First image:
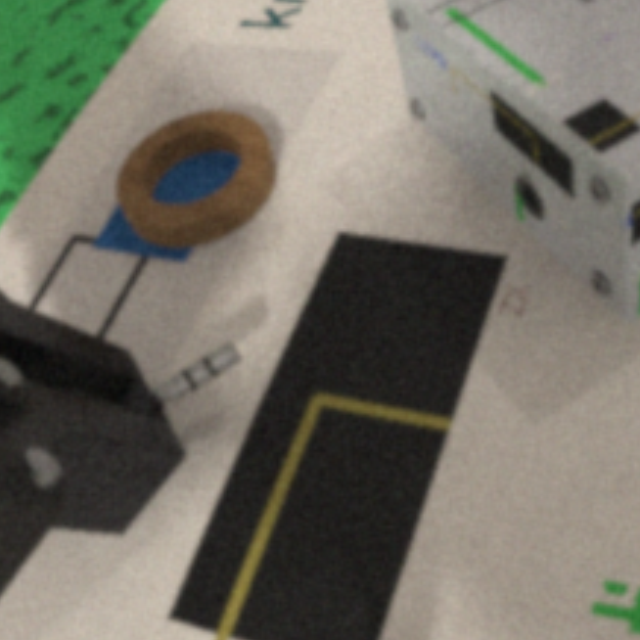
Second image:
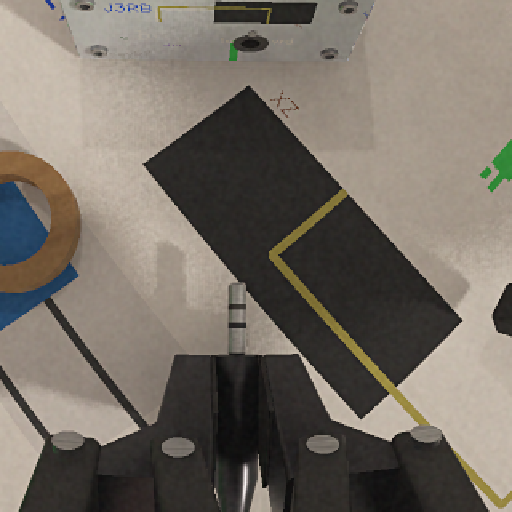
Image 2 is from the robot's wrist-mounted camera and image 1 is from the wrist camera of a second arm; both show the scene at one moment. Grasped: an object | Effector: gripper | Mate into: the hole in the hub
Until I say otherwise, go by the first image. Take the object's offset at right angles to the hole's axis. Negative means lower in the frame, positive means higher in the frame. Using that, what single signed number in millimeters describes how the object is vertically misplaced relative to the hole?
+2.9 mm

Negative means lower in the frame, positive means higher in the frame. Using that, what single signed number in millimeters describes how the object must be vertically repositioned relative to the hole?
-2.9 mm

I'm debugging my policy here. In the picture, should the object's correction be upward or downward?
Downward

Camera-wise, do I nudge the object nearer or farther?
nearer

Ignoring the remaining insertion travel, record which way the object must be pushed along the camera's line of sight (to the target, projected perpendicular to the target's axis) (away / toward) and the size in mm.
Toward, 1.8 mm
